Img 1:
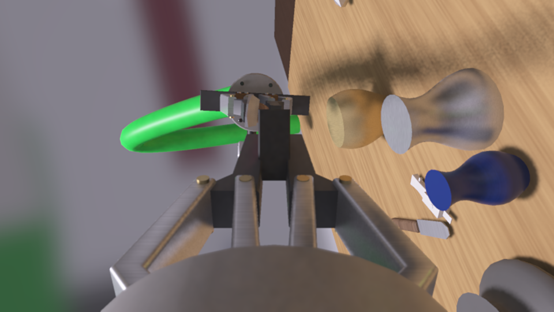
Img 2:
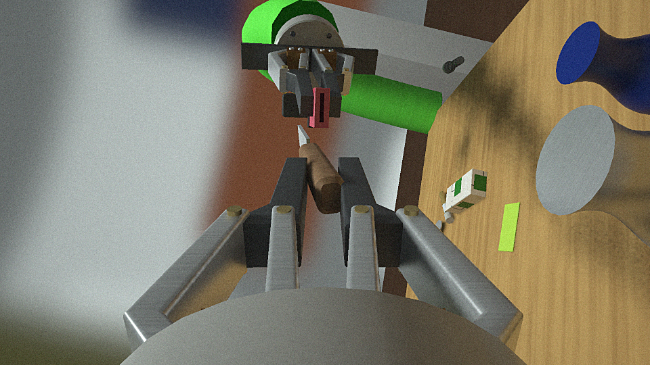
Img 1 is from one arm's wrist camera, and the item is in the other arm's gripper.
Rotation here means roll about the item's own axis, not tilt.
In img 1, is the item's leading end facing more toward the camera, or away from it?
Toward

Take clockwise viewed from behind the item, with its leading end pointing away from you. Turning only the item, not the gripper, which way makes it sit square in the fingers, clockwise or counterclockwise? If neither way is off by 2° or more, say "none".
Clockwise
